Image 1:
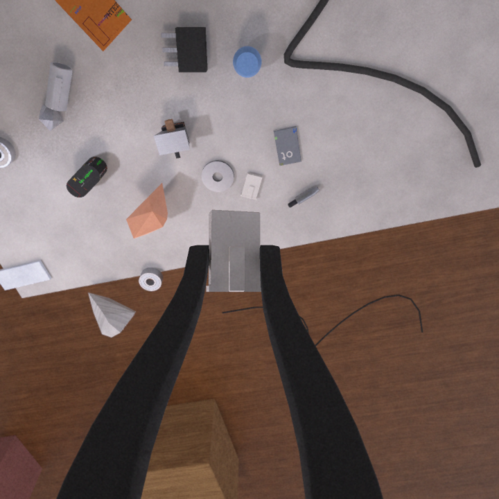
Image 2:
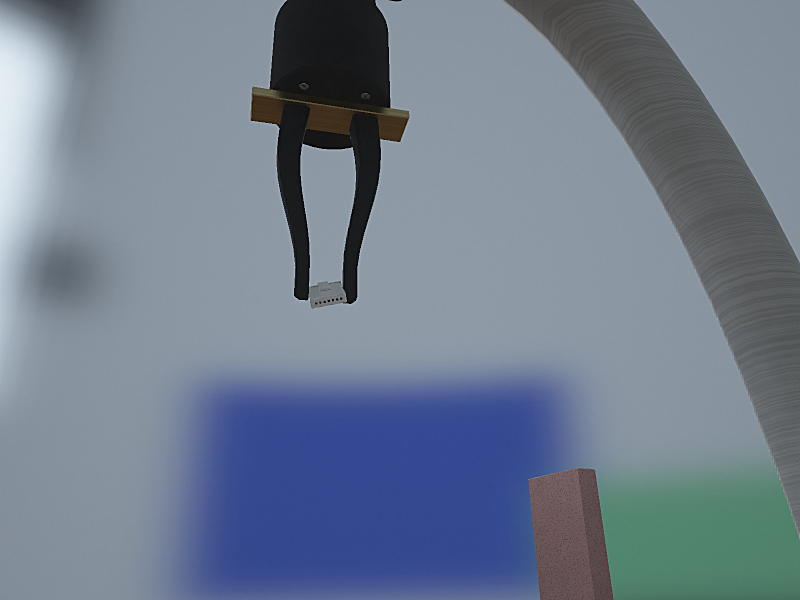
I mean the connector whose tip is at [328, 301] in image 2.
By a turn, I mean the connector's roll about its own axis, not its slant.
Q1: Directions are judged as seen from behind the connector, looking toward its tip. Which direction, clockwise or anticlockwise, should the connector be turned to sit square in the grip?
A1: Anticlockwise

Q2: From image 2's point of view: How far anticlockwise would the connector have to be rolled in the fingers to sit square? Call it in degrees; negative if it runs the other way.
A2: -16.1

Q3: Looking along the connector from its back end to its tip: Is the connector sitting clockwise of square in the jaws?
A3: Yes

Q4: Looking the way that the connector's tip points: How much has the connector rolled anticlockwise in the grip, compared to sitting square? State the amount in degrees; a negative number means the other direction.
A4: -16.1
